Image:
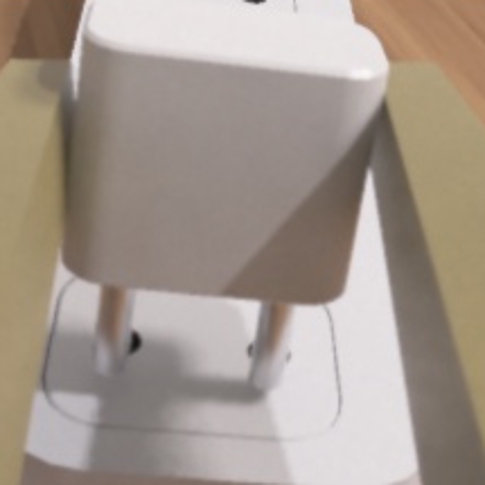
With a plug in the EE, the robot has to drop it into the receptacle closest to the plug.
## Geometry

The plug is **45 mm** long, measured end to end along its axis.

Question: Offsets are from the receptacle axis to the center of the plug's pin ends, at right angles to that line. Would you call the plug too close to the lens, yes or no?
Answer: Yes
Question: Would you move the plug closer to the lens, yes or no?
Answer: No
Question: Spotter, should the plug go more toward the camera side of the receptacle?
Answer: No
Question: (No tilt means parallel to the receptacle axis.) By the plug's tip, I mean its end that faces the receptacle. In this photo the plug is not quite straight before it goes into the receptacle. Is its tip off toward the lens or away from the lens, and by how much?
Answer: Toward the lens, 8°
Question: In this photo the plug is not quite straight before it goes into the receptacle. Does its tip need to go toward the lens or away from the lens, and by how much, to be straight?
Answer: Away from the lens, 8°
